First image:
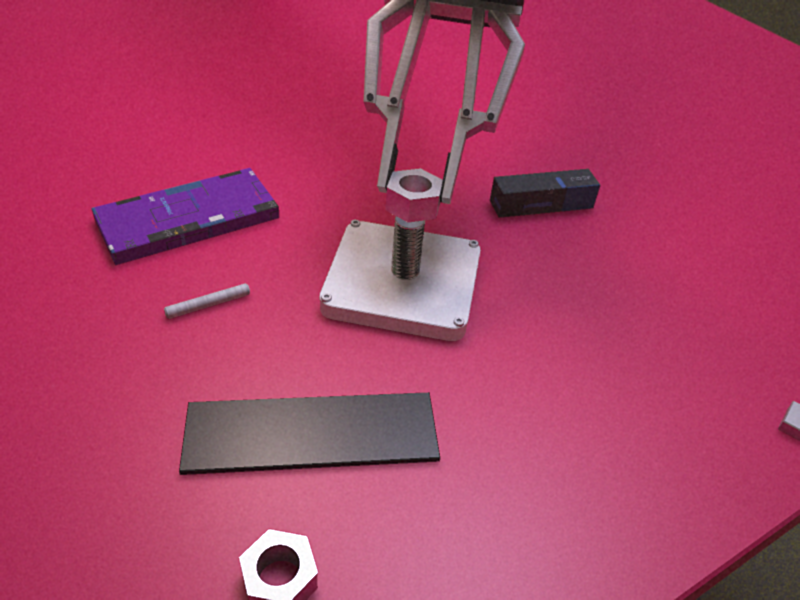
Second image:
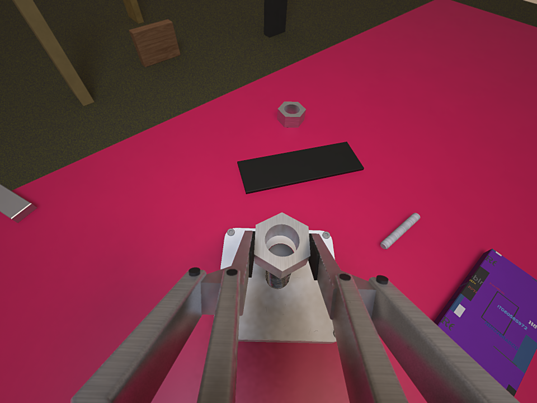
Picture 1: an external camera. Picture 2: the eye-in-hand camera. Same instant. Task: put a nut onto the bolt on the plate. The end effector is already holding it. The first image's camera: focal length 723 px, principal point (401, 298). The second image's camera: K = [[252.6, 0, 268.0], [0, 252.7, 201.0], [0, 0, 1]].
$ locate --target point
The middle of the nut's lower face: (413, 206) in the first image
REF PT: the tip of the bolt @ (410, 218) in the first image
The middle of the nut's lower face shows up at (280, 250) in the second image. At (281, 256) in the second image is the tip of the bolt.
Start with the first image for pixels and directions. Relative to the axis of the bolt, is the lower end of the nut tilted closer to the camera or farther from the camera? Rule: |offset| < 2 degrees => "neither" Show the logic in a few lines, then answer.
If it were straight, the nut would be seen about 53° from end-on
It's seen about 57° from end-on
Its tail end leans 57 - 53 = 4° farther from the camera, so its lower end points closer to the camera
Answer: Closer
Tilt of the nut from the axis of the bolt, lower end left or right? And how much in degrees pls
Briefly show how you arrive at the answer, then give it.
Lower end at (413, 206)
10 mm back along its center line: (414, 193)
If it were straight, that would be at (414, 193)
The difference has a component of 0.2 px right
At about 1.61 px/mm, that's 0.2 / 1.61 = 0.1 mm
Its tail end leans asin(0.1 / 10) = 1° that way, so its lower end points left
Answer: 1 degree left
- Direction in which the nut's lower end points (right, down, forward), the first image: [-0.08, 0.75, 0.65]
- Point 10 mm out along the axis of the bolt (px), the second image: (282, 250)
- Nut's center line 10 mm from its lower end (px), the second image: (281, 244)
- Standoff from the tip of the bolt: 9.7 mm
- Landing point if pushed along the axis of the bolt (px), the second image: (279, 255)
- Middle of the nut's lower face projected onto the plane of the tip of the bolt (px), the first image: (411, 218)
